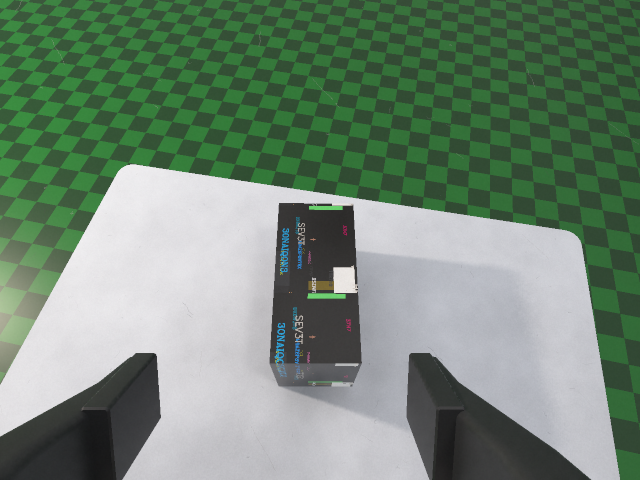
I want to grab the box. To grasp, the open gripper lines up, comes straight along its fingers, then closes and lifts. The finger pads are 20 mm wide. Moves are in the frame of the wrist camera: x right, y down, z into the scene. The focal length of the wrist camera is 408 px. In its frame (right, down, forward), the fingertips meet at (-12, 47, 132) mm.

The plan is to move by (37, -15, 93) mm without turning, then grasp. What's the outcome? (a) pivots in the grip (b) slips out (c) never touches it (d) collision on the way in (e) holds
d

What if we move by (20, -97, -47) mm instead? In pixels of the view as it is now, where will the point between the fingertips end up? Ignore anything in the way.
(359, 0)

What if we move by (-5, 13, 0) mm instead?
(269, 425)
